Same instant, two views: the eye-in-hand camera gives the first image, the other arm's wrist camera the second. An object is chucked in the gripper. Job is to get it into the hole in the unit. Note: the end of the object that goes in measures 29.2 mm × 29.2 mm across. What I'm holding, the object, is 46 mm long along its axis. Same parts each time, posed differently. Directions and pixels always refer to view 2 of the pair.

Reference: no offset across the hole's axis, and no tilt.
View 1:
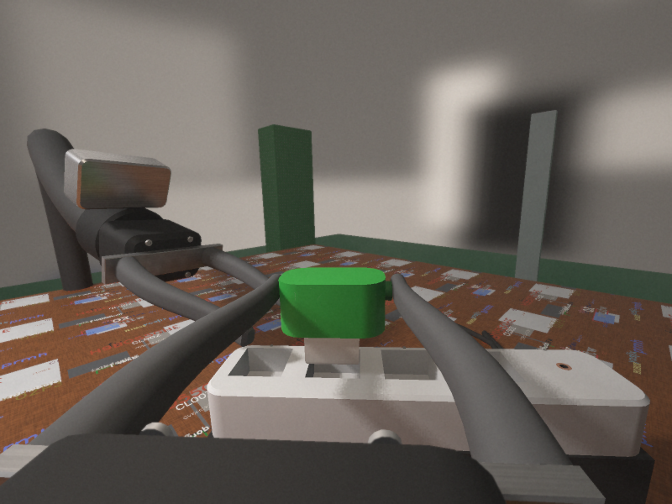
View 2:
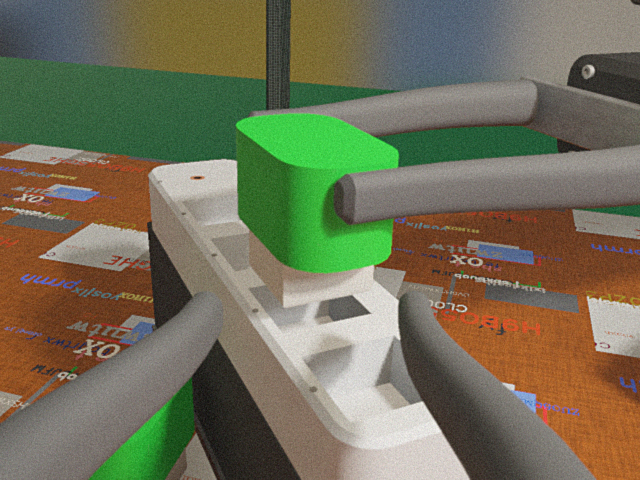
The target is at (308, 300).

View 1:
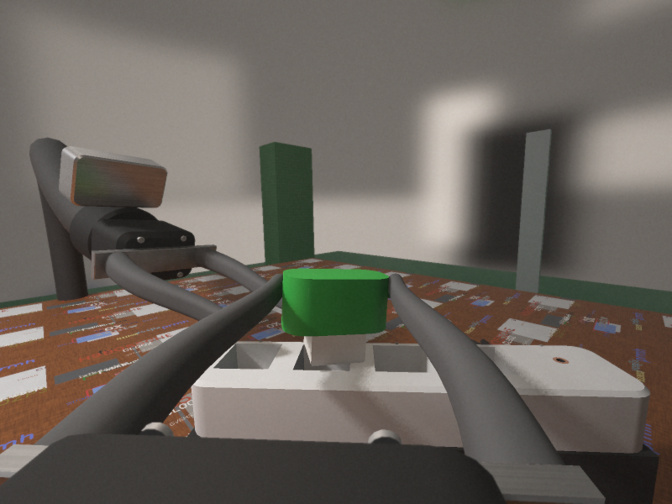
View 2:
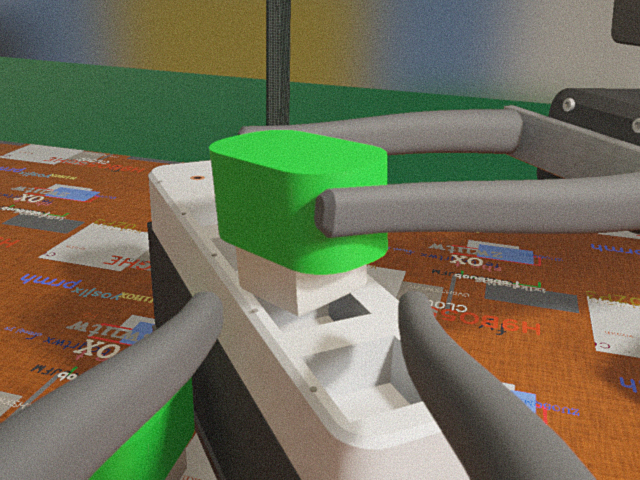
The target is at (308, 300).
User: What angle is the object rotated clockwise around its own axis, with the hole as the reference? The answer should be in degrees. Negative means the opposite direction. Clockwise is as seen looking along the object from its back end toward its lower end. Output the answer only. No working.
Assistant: -18
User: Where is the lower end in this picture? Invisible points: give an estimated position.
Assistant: (303, 287)

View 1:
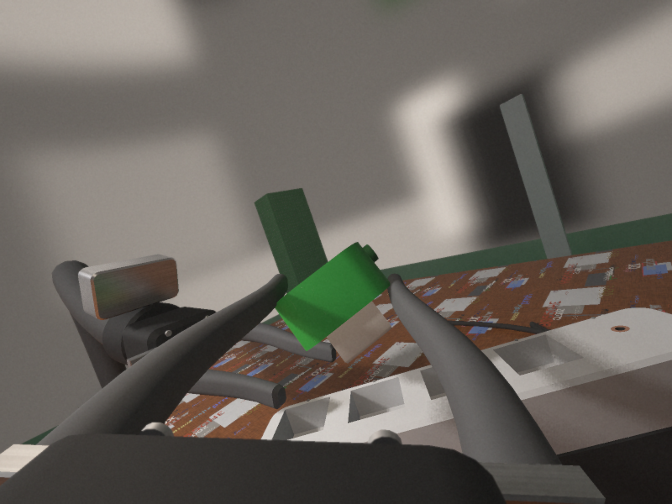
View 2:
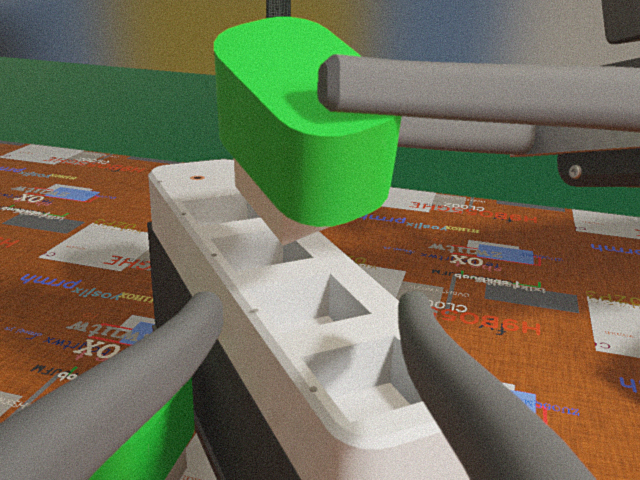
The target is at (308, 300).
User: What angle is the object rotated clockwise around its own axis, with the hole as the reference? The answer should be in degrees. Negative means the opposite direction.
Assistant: -8
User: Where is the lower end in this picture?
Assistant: (299, 201)

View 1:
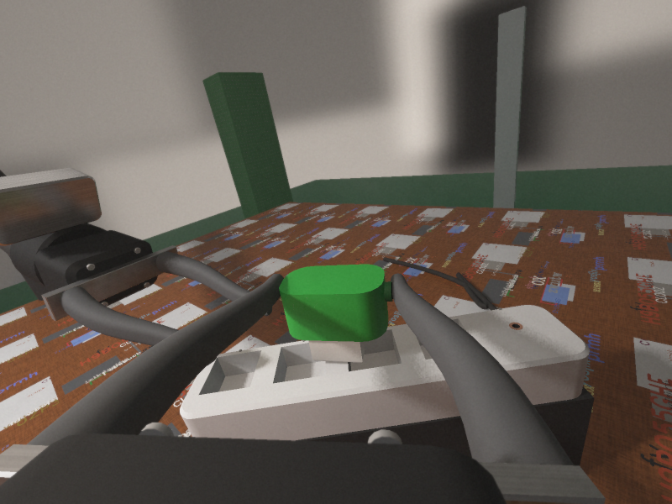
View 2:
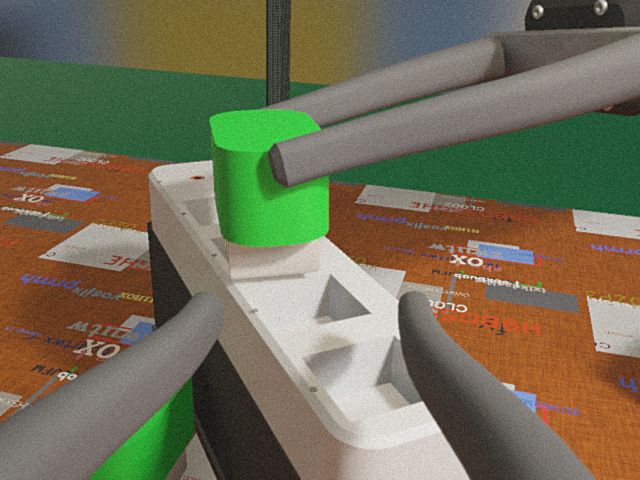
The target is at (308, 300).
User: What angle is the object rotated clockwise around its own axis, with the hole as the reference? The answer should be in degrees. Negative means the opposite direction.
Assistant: 13
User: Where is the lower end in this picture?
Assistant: (269, 258)
